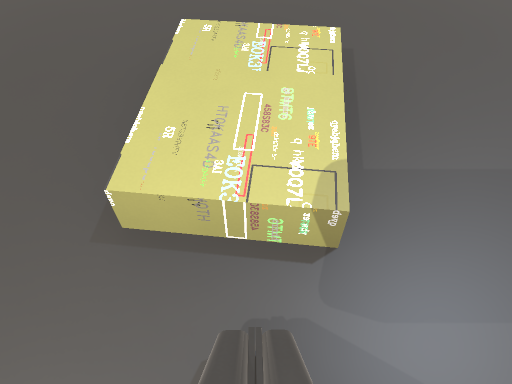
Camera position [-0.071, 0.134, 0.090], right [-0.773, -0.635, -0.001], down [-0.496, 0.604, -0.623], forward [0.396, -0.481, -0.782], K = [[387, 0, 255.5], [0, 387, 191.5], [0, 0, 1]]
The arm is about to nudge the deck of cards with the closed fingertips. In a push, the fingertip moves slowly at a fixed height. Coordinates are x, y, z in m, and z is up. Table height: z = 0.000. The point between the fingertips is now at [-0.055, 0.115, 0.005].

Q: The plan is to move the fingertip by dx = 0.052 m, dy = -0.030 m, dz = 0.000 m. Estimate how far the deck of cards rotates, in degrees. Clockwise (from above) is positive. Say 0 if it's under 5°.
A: 16
